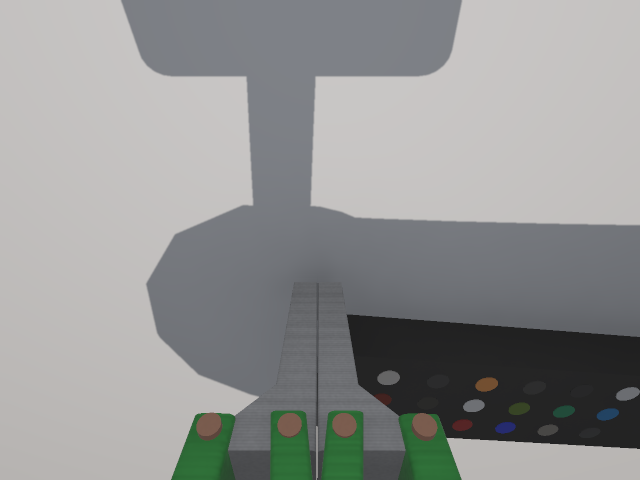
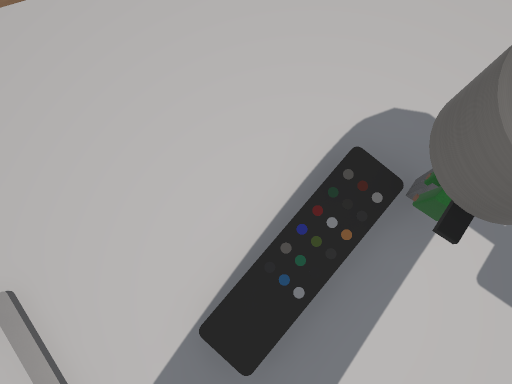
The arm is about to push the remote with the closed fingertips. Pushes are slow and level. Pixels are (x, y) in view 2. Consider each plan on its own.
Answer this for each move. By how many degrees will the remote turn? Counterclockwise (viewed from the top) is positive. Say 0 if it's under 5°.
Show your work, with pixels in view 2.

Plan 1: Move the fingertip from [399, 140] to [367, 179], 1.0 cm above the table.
Center of mass: [303, 256]
The line of the push goes through the center of mass.
That leaves almost no lever to turn it.
Answer: 0

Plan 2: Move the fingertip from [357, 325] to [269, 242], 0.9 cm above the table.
Center of mass: [303, 256]
Looking along the push, its line passes 0.8 cm left of the center of mass.
Pushing on the left turns it clockwise.
Answer: -23

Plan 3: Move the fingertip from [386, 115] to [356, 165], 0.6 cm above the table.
Center of mass: [303, 256]
The line of the push goes through the center of mass.
That leaves almost no lever to turn it.
Answer: 0
